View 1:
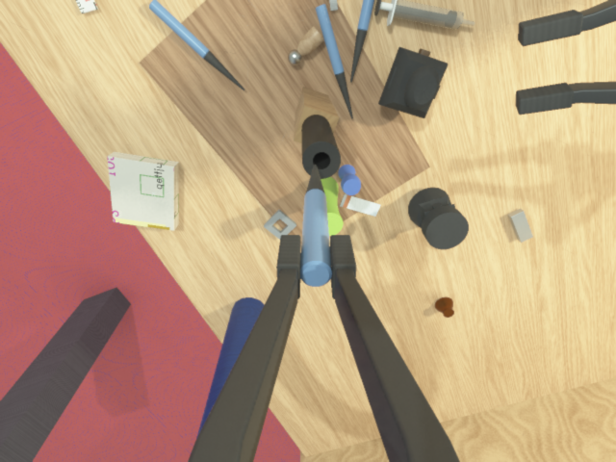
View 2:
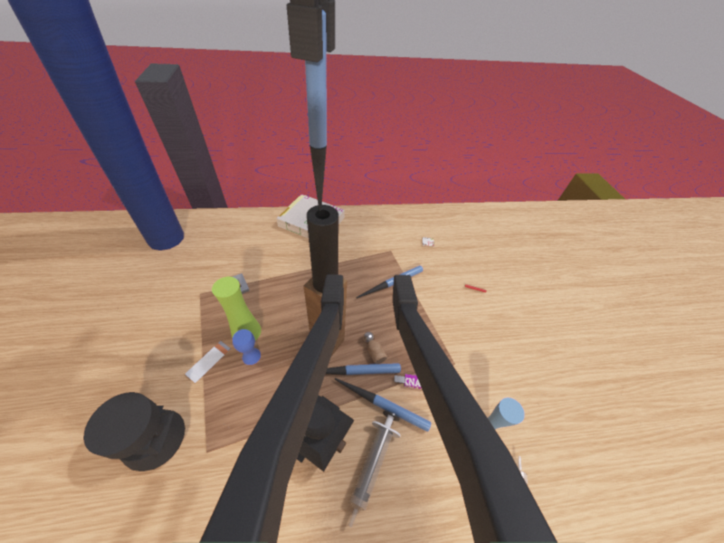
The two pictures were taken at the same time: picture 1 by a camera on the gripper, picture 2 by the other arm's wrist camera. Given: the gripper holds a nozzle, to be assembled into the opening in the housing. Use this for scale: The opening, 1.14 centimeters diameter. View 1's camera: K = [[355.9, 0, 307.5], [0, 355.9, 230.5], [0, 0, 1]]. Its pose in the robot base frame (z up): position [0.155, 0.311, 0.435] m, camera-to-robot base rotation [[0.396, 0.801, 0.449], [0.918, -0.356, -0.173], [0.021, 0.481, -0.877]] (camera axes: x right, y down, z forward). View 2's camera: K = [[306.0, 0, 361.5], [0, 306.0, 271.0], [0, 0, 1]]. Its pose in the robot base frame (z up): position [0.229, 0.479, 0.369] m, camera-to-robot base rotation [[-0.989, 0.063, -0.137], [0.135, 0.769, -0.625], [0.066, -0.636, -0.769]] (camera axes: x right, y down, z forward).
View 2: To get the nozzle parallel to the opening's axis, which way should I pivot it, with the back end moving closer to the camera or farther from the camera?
closer
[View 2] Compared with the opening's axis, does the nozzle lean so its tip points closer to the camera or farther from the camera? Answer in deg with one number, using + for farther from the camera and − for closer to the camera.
-2
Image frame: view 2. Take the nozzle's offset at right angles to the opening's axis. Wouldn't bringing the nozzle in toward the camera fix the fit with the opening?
Yes
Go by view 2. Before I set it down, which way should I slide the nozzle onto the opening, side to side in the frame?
Right
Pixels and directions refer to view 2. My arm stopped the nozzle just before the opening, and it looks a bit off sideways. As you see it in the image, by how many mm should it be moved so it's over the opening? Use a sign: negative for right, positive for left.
-1.8 mm
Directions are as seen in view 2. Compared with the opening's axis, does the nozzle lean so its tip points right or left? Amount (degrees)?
left, 1°
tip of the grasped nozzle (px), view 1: (315, 166)
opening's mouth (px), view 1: (321, 160)
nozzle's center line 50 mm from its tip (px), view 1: (315, 197)
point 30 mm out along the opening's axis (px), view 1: (324, 177)
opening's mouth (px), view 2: (322, 214)
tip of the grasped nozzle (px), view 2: (320, 209)
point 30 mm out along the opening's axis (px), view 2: (321, 180)
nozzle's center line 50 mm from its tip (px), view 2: (318, 147)
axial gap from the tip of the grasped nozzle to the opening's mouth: 0.2 mm
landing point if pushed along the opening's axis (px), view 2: (320, 210)
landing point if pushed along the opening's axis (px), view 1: (315, 166)
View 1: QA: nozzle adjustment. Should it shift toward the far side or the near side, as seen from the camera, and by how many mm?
Near side, 2.9 mm
